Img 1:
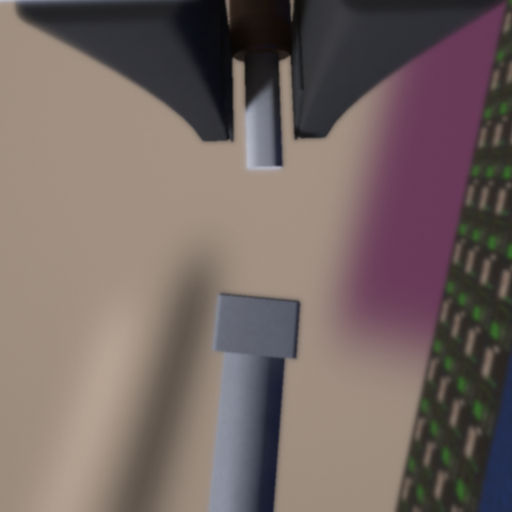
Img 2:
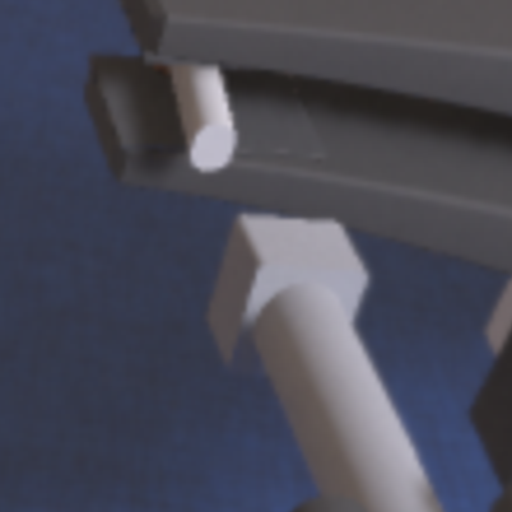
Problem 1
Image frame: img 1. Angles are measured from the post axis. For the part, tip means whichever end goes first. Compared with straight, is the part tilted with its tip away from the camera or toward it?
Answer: It's tilted with its tip away from the camera.
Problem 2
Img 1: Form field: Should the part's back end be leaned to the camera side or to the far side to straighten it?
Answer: The back end should be leaned 5° to the far side.
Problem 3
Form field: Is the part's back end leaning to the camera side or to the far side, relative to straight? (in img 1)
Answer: The back end leans 5° to the camera side.
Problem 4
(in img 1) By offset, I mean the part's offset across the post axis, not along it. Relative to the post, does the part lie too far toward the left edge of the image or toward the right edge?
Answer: It lies too far toward the left edge.
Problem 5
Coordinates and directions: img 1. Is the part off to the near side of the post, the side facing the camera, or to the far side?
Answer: near
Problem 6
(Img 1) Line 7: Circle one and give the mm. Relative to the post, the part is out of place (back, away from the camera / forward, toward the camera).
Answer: Forward, toward the camera, 2 mm
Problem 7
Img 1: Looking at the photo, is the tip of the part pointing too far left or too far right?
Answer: It's pointing too far right.
